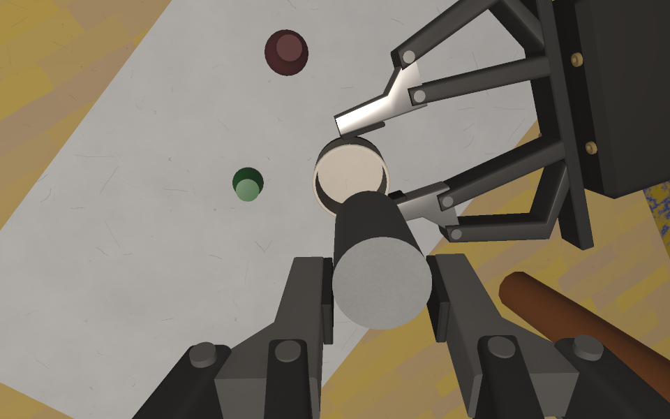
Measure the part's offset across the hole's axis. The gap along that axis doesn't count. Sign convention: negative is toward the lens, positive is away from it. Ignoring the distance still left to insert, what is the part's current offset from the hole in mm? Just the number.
8.8
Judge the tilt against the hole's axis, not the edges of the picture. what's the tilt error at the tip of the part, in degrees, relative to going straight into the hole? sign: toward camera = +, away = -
-3.3°
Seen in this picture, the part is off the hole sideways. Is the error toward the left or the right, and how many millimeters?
Toward the right, 4.5 mm
